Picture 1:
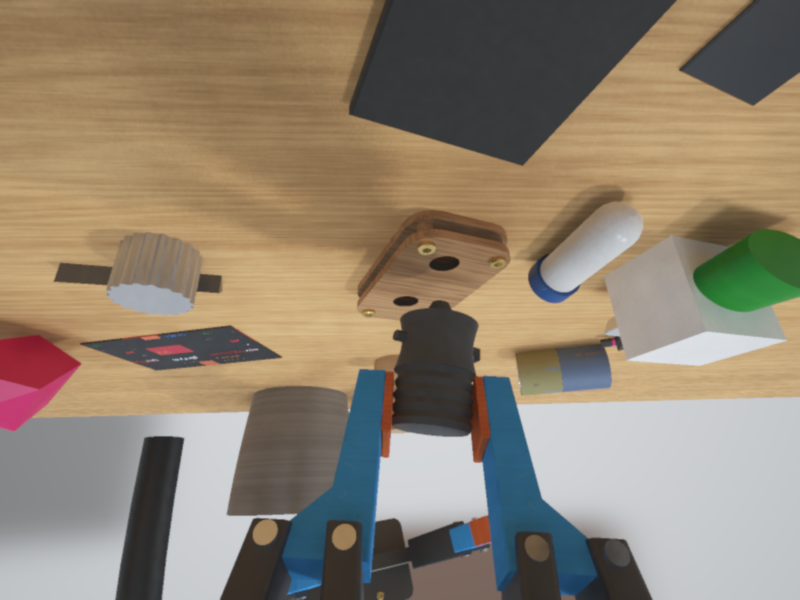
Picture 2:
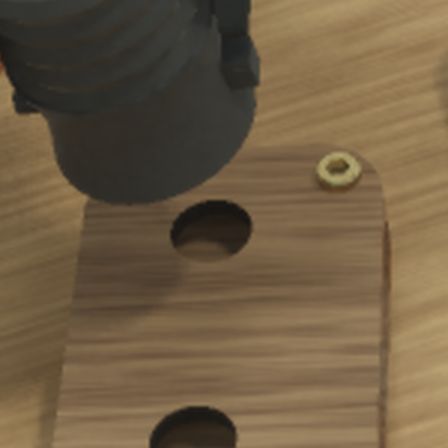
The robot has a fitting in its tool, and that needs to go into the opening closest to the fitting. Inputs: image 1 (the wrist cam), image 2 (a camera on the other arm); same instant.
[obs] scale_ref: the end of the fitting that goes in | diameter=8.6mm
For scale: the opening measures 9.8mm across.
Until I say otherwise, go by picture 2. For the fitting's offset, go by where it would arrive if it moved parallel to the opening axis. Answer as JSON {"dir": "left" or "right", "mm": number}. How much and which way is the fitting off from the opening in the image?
{"dir": "left", "mm": 2.3}
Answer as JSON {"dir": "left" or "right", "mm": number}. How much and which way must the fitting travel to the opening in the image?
{"dir": "right", "mm": 2.3}
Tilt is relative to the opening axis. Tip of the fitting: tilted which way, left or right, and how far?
9° to the right
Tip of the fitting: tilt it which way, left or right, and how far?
9° to the left
